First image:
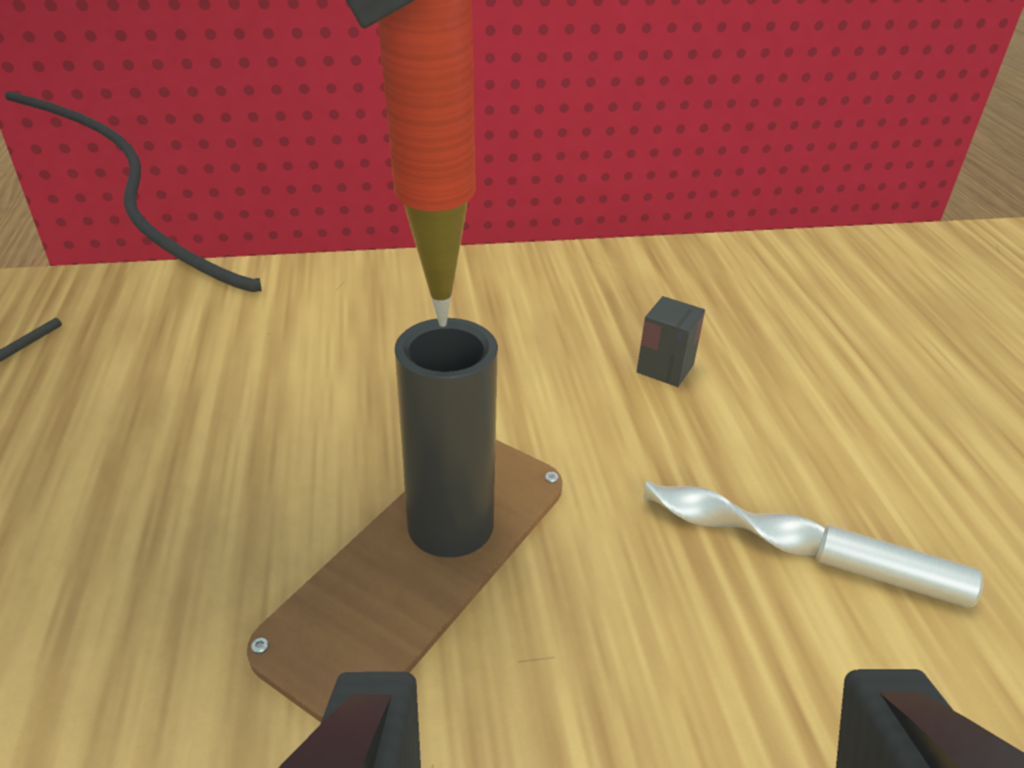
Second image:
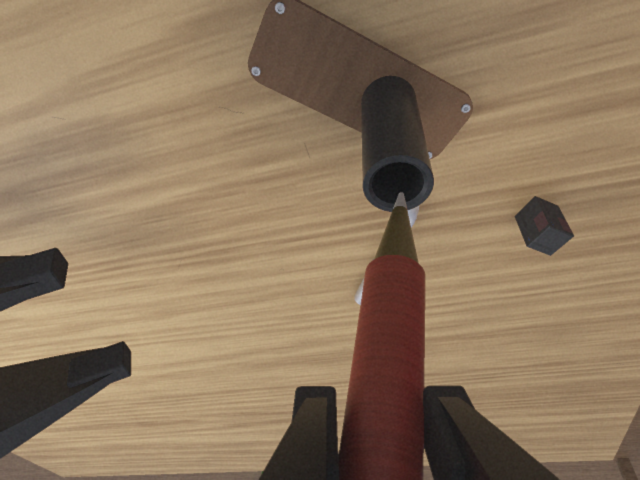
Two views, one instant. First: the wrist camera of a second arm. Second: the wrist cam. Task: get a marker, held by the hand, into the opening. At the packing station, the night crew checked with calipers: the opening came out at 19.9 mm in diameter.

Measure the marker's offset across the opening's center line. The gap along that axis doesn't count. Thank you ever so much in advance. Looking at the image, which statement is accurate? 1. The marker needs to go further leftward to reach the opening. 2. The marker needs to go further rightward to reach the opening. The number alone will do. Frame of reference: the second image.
1

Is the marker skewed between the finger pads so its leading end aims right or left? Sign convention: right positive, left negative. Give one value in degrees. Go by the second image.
10

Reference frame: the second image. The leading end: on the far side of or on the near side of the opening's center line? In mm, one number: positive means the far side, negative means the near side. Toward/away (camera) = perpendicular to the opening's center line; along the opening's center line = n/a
-0.8

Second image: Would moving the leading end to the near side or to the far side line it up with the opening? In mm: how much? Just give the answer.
far side, 0.8 mm

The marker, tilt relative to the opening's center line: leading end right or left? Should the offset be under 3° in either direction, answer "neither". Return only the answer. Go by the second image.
right

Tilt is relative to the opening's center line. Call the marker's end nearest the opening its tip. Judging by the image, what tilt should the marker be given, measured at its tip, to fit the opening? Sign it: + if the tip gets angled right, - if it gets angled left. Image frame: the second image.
-7°
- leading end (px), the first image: (442, 324)
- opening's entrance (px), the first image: (446, 345)
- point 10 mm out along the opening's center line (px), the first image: (445, 313)
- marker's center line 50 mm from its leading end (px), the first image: (432, 150)
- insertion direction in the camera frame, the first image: [-0.03, 0.78, 0.62]
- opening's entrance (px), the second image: (398, 185)
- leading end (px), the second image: (401, 194)
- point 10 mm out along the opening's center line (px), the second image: (399, 202)
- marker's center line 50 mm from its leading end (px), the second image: (393, 300)
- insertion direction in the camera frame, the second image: [0.06, -0.70, 0.71]
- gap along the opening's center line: 6.3 mm
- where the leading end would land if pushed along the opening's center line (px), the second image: (400, 184)
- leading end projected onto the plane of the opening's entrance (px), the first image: (443, 343)

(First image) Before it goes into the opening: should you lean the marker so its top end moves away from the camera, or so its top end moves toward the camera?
away
